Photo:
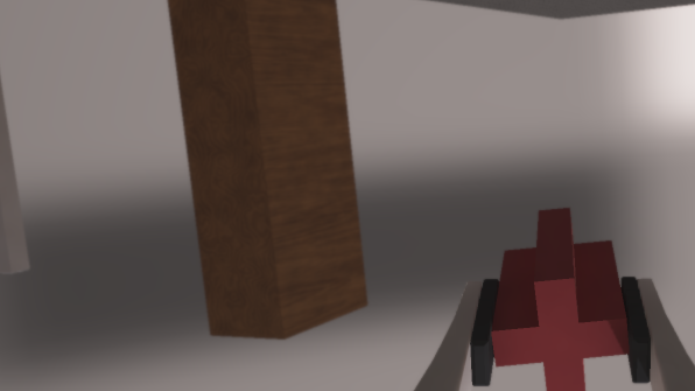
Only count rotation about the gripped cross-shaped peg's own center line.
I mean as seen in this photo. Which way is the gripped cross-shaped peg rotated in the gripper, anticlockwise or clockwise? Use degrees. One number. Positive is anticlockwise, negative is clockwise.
5
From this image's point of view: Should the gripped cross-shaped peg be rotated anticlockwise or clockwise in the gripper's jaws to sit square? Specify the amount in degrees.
5° clockwise
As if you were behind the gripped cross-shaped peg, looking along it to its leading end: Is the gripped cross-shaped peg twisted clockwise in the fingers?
no
